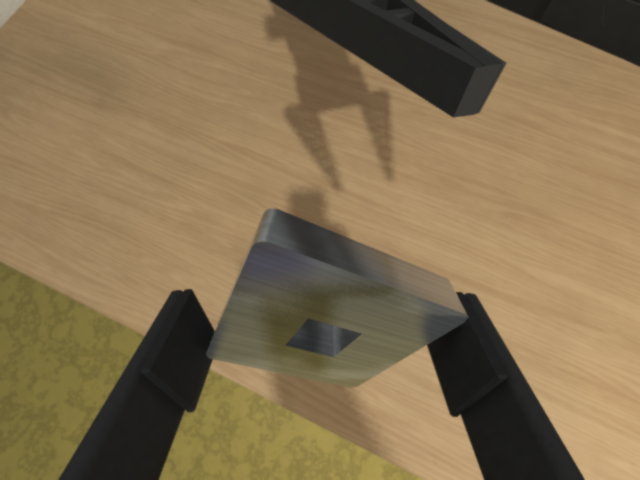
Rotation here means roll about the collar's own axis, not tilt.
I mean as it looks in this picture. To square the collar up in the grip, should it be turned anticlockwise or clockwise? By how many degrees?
anticlockwise, 27 degrees
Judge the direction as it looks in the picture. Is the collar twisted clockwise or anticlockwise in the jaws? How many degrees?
clockwise, 27 degrees
